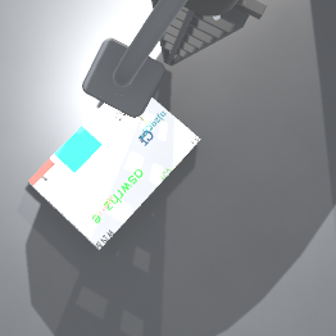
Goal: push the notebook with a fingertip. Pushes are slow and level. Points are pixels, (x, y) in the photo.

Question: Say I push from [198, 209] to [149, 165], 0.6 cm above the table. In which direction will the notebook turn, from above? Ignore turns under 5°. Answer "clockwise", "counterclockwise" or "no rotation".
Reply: counterclockwise
